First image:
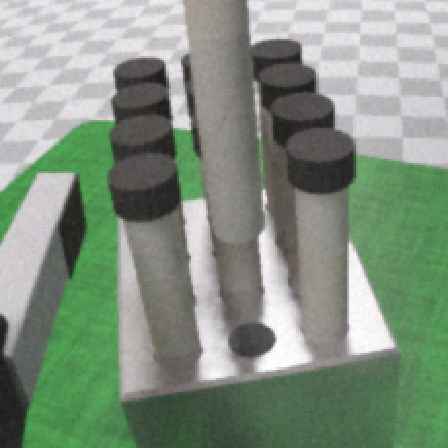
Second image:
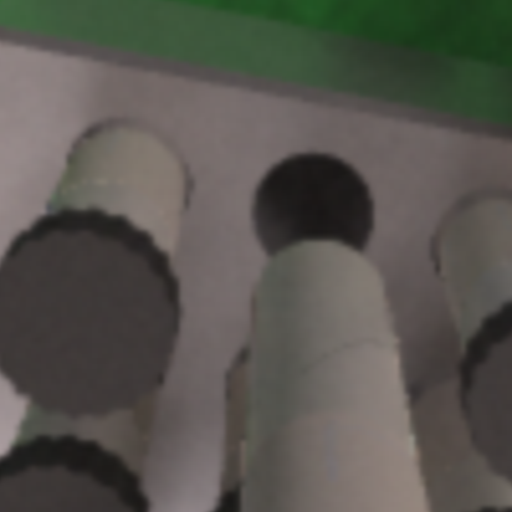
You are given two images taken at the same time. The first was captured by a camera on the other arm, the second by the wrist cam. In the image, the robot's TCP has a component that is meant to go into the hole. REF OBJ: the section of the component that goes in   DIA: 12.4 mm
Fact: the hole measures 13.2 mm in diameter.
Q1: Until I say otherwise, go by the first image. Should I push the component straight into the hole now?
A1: Yes. It's lined up and straight, so push it straight in.
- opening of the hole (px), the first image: [252, 339]
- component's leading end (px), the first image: [239, 229]
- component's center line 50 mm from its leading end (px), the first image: [217, 25]
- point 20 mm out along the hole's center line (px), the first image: [245, 281]
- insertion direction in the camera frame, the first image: [0.04, 0.76, 0.65]
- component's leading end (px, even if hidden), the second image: [319, 305]
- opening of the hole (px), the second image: [313, 215]
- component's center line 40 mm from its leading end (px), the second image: [329, 453]
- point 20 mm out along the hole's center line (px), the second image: [316, 261]
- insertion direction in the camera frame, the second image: [-0.08, -0.46, 0.88]
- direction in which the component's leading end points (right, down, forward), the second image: [-0.08, -0.46, 0.89]
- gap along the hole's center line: 3.6 cm
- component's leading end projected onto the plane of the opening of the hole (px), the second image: [313, 216]
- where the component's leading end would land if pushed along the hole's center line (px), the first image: [252, 339]
